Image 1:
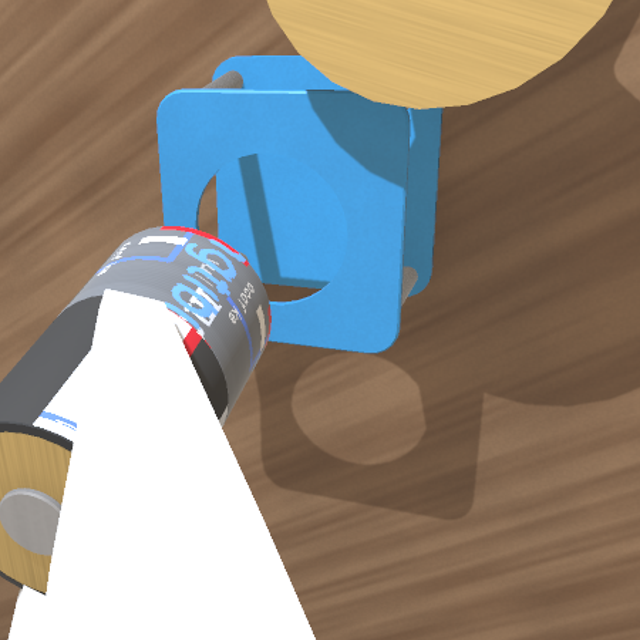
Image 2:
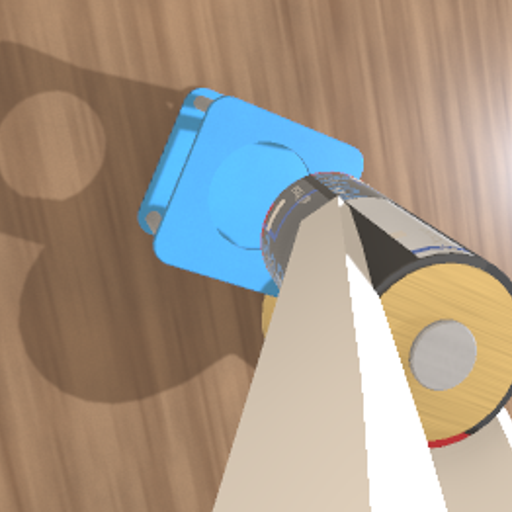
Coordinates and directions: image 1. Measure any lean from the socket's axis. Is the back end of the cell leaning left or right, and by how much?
Right, 3.8°
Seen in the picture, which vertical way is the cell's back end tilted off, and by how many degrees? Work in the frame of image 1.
Down, 4.8°
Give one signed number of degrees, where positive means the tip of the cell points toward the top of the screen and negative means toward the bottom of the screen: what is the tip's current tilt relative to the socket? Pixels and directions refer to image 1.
4.8
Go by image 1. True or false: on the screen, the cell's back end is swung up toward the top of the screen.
False
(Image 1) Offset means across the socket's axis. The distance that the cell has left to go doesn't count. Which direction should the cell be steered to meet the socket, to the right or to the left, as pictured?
It should be steered to the right.
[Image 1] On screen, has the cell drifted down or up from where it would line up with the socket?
Up
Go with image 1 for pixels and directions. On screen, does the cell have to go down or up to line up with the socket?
Down
